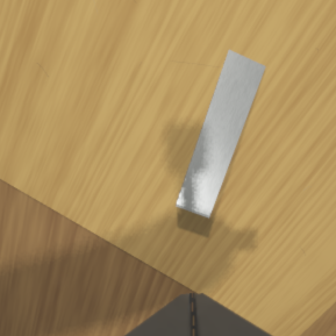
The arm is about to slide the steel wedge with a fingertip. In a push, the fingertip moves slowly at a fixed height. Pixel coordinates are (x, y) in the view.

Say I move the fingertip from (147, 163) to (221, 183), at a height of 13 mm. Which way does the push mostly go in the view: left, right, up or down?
right

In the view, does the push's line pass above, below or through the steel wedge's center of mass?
Below it

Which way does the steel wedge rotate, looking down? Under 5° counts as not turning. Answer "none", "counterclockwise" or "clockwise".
counterclockwise
